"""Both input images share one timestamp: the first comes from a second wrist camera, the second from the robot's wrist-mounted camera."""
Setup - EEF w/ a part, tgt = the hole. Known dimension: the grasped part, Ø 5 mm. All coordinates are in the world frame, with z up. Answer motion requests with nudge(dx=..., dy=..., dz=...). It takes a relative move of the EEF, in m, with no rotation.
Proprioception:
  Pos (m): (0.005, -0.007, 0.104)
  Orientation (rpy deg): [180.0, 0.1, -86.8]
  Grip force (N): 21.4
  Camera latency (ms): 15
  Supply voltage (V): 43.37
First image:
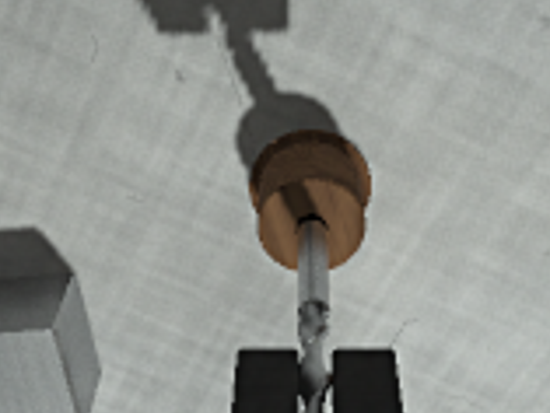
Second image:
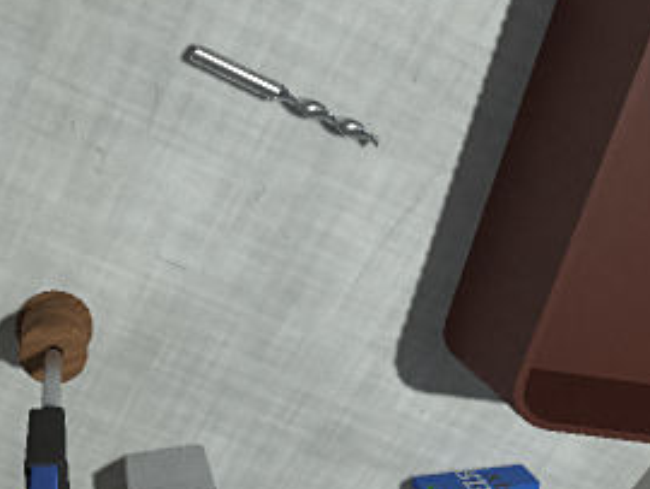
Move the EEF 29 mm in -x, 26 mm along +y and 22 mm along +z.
nudge(dx=-0.029, dy=0.026, dz=0.022)

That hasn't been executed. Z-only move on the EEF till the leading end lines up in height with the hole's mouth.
nudge(dx=0.000, dy=0.000, dz=-0.001)
